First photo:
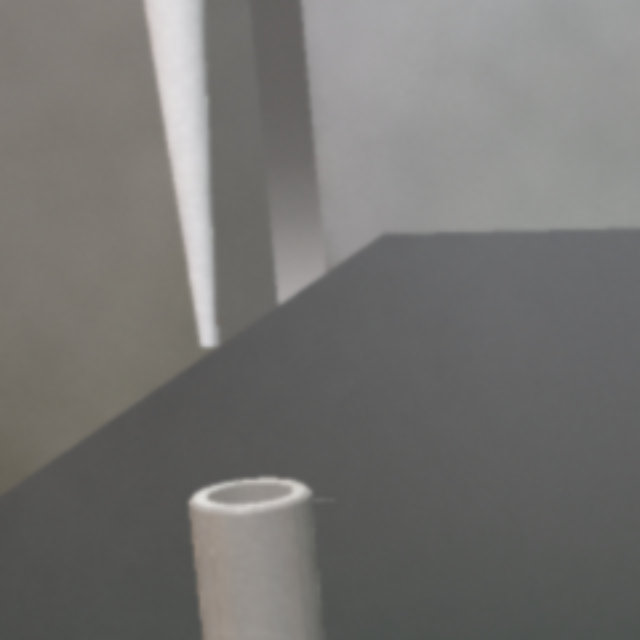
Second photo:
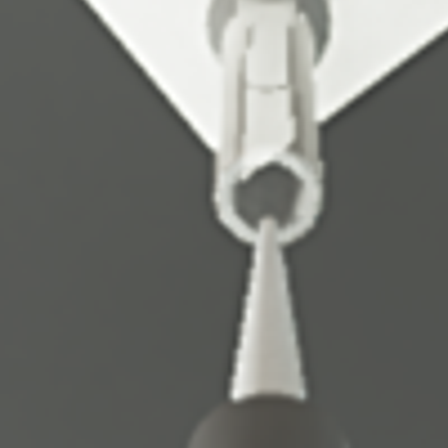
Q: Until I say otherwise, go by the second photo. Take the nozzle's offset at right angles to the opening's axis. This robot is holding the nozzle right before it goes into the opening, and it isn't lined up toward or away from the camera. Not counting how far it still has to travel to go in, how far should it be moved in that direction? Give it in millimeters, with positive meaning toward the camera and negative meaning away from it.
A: -2.6 mm
